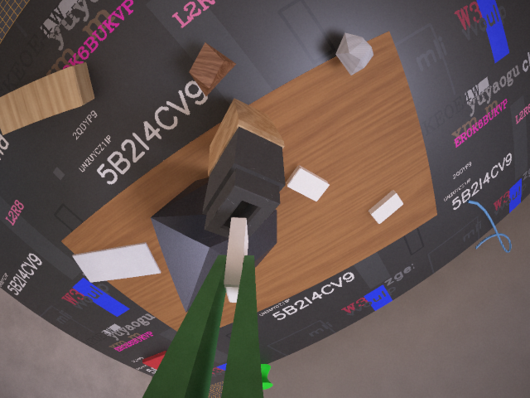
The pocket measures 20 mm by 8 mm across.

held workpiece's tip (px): [240, 228]
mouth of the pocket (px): [239, 218]
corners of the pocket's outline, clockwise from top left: [241, 202], [258, 208], [237, 232], [222, 227]
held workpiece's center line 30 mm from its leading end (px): [234, 290]
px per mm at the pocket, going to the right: 2.2
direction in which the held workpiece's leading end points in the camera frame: [0.03, -0.76, 0.65]
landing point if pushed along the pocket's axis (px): [240, 221]
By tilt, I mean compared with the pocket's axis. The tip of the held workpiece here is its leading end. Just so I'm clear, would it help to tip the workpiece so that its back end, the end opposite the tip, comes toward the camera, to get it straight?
Yes
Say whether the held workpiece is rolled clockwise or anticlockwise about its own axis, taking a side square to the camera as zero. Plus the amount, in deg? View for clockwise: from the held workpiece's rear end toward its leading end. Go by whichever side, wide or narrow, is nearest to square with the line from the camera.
anticlockwise, 7°
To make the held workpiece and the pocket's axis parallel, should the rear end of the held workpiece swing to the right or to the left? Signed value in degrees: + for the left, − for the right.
-1
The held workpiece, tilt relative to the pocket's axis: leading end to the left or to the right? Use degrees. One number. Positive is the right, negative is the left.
+1
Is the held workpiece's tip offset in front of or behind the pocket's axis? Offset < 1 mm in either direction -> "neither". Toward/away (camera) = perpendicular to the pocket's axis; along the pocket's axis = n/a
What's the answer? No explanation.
behind
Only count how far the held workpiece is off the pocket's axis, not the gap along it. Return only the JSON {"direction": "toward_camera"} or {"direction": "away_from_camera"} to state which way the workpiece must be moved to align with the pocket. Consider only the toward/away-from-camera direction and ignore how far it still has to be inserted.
{"direction": "toward_camera"}
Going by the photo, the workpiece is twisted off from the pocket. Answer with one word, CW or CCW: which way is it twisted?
CCW
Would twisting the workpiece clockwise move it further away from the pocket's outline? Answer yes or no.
No
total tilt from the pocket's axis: 4°
